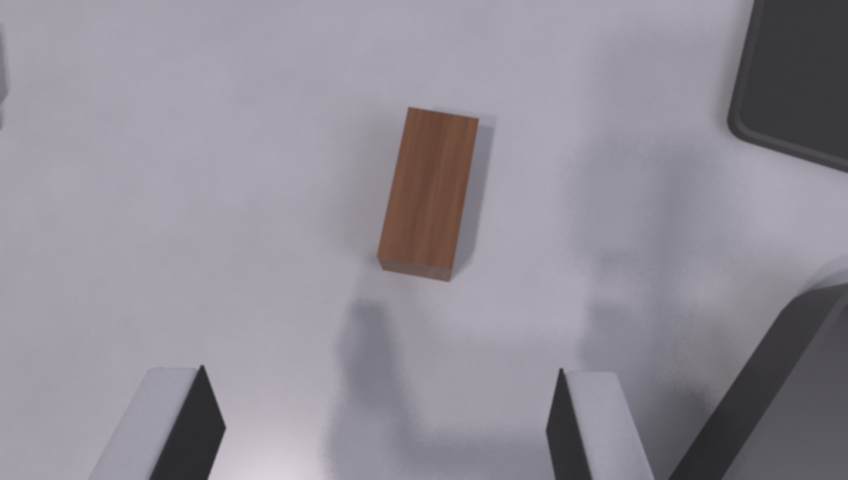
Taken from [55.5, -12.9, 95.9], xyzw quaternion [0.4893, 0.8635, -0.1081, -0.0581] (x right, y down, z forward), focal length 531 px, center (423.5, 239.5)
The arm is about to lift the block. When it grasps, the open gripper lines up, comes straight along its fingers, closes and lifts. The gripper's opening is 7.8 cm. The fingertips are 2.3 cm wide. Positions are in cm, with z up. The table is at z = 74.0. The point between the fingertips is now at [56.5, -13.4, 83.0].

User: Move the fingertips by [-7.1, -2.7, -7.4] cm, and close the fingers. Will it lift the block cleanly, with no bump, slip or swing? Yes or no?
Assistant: Yes
